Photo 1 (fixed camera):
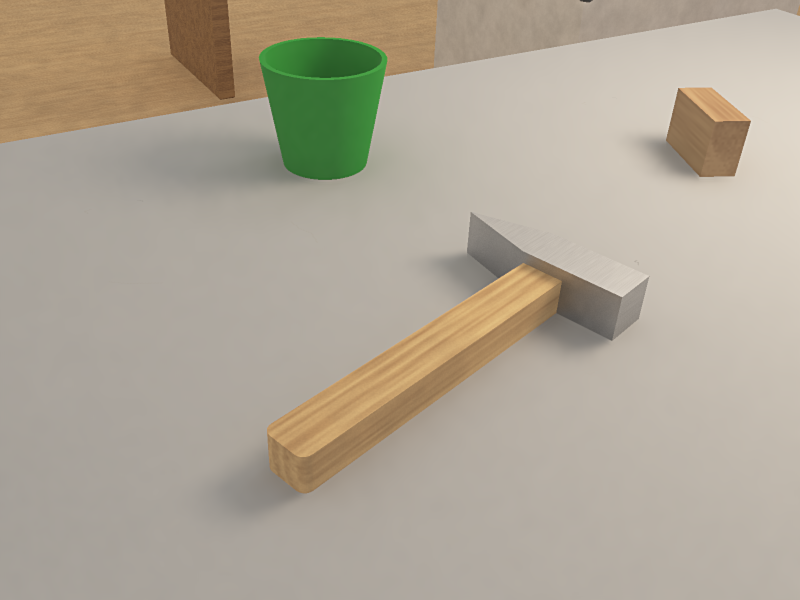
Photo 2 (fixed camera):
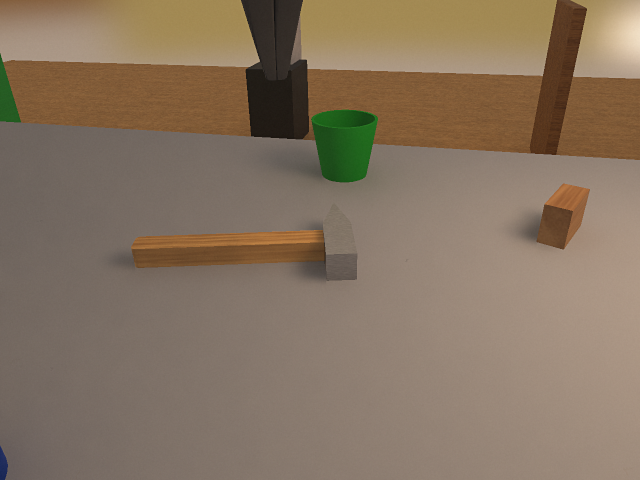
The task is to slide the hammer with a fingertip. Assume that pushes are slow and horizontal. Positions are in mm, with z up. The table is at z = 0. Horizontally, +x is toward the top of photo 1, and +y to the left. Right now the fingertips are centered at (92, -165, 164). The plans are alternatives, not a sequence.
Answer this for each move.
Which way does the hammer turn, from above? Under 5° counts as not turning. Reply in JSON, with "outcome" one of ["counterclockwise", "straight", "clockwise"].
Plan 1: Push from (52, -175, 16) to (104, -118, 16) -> {"outcome": "clockwise"}
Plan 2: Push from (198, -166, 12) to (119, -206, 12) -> {"outcome": "clockwise"}
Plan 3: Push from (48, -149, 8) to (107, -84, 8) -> {"outcome": "clockwise"}
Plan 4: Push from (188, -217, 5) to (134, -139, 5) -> {"outcome": "counterclockwise"}
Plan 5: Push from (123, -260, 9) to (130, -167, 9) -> {"outcome": "clockwise"}
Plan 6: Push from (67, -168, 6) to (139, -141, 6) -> {"outcome": "clockwise"}
